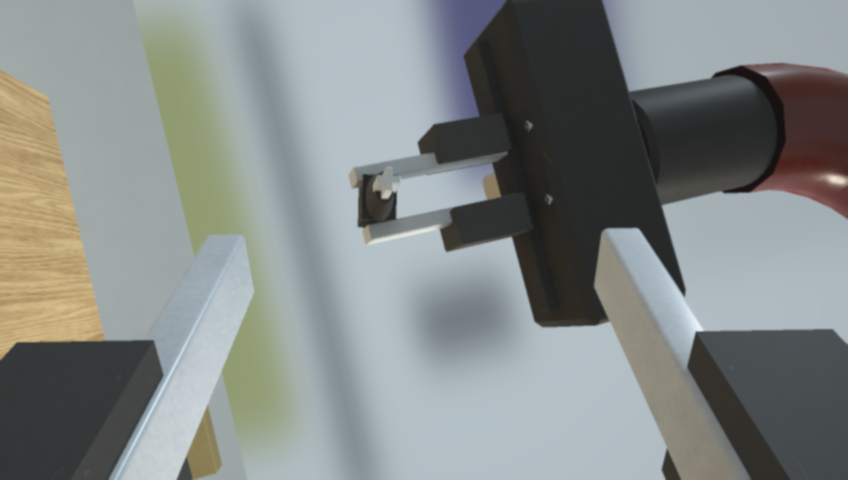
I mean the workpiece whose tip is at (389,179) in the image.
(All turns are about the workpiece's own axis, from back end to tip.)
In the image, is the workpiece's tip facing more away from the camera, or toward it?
Toward
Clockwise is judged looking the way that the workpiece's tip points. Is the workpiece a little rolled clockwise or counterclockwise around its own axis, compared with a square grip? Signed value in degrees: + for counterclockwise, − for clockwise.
+15
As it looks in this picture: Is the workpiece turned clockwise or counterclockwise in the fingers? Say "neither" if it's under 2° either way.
Clockwise
